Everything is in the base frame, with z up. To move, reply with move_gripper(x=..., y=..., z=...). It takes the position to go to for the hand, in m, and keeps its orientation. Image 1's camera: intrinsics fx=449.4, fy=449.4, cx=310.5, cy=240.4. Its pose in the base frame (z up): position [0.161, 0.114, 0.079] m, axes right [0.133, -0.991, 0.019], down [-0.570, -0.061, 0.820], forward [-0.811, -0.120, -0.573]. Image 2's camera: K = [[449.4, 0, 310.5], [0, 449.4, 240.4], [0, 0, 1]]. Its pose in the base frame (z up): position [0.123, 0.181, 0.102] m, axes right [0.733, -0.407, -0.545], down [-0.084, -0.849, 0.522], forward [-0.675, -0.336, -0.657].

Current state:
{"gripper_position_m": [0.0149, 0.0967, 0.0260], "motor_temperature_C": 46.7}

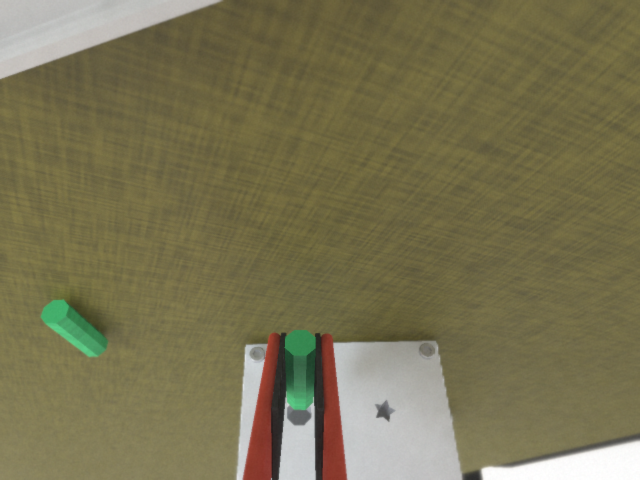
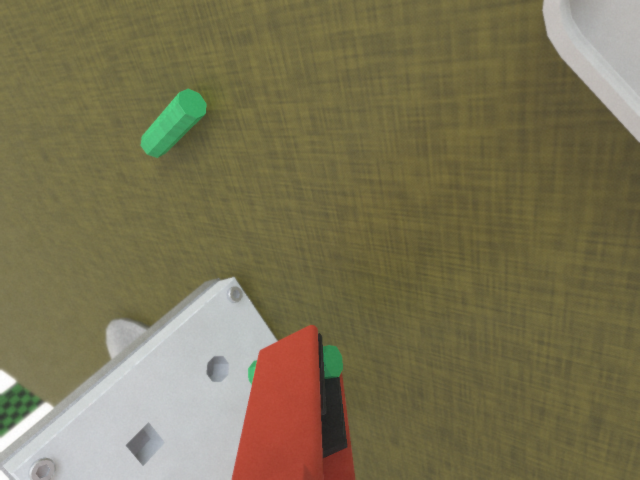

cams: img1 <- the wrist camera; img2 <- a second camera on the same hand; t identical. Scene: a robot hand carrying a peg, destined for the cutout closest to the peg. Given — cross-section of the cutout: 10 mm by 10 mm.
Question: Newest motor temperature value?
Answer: 46.7 C
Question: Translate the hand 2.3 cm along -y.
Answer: move_gripper(x=0.0149, y=0.0737, z=0.0260)
